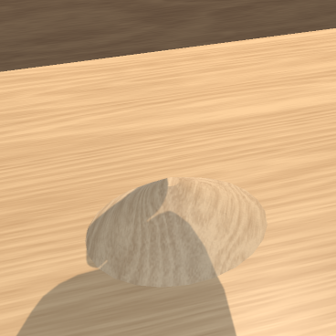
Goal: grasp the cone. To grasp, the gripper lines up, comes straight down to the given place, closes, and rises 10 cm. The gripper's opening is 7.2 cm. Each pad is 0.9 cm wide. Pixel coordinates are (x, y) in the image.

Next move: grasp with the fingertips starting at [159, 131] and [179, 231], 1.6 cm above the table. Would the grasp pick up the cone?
No.
